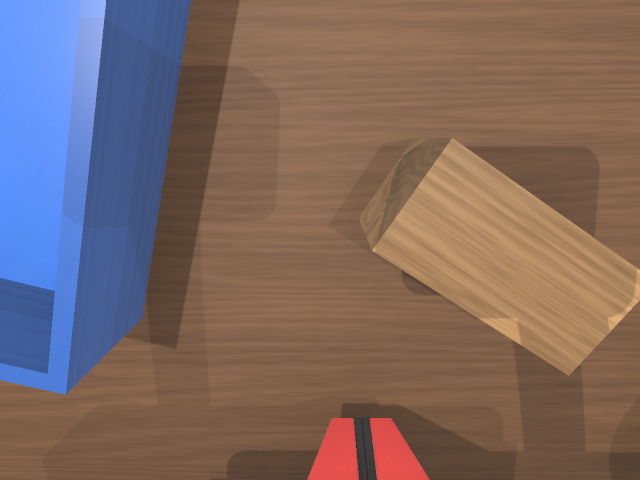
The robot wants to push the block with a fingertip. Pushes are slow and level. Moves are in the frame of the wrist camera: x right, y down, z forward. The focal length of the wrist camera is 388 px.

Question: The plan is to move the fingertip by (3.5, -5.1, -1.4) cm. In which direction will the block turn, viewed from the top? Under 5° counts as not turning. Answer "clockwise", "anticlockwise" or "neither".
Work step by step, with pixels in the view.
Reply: The push goes from (360, 436) to (504, 263).
In the view, it goes mostly up.
The center of mass is at (483, 244). Projected to the push's height, it's at (472, 236).
The push's line passes right of the center of mass.
Pushing up, right of the center of mass, turns it counterclockwise.
Answer: anticlockwise
